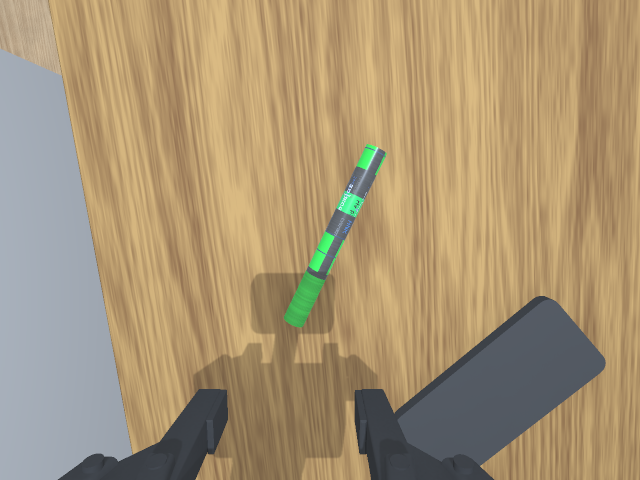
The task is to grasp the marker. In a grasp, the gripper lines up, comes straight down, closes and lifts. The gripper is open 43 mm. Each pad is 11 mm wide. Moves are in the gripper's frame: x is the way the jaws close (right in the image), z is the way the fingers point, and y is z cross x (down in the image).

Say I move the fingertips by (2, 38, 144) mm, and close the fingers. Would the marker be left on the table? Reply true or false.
true

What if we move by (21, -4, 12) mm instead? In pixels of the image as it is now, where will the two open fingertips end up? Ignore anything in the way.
(292, 373) and (407, 374)

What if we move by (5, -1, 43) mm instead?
(263, 345) and (357, 346)

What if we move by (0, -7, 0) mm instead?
(227, 386) and (354, 386)

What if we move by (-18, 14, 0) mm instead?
(176, 440) and (301, 440)
